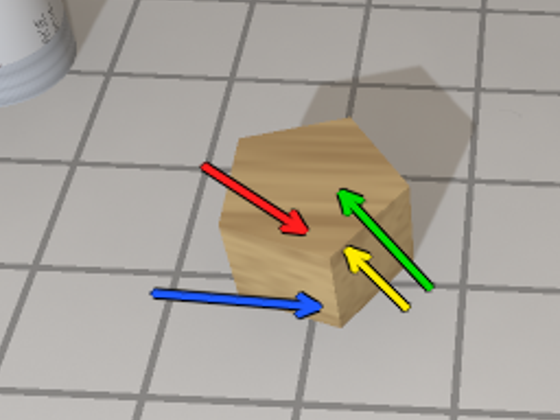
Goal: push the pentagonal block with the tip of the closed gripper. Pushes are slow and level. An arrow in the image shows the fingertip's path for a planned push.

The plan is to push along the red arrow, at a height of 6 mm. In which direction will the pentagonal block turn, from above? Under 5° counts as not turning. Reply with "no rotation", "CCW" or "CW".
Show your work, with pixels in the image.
The push goes from [205, 166] to [303, 230].
In the image, it goes mostly right.
The center of mass is at [316, 220]. Projected to the push's height, it's at [319, 241].
The push's line passes through the center of mass.
Pushing right, through the center of mass, slides it with almost no turn.
Answer: no rotation
